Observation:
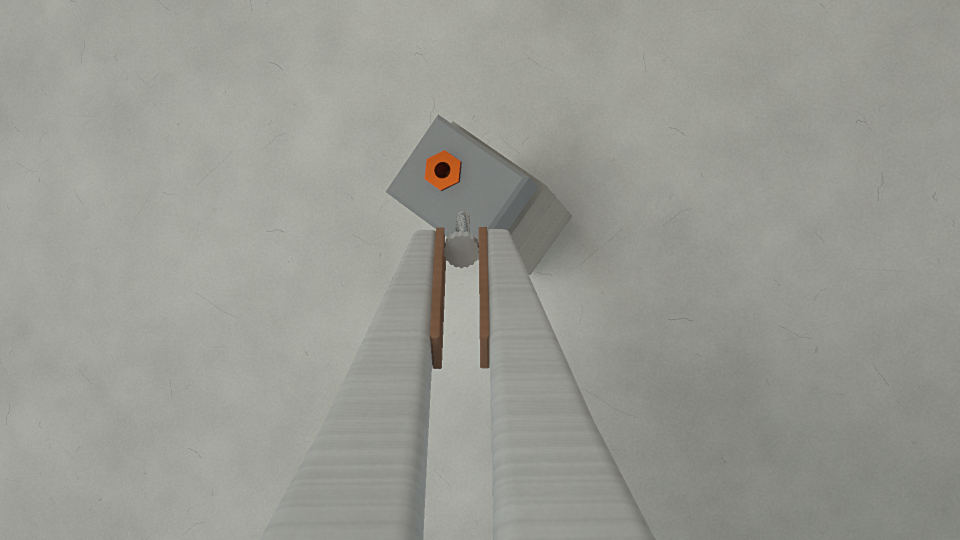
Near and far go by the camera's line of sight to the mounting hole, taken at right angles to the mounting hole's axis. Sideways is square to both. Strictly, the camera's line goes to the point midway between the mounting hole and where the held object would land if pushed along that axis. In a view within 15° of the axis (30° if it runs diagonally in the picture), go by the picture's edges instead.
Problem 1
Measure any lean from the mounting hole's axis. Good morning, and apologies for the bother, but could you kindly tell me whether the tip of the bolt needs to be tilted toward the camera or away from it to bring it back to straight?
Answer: Toward
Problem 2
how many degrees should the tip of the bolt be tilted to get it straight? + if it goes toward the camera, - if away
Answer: +24.8°
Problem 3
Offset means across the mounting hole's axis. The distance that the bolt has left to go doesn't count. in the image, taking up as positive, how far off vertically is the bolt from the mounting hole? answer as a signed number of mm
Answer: -7 mm
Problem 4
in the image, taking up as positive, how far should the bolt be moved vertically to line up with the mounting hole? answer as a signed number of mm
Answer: +7 mm
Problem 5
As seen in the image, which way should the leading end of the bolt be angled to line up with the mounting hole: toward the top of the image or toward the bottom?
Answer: bottom
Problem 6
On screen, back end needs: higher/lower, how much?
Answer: Higher, 18.0°
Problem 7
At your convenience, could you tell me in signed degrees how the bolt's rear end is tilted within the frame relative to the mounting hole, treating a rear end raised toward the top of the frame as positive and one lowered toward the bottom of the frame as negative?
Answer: -18.0°
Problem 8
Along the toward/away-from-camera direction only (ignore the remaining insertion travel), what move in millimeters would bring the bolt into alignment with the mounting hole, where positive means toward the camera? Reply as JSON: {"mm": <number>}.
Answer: {"mm": -18}
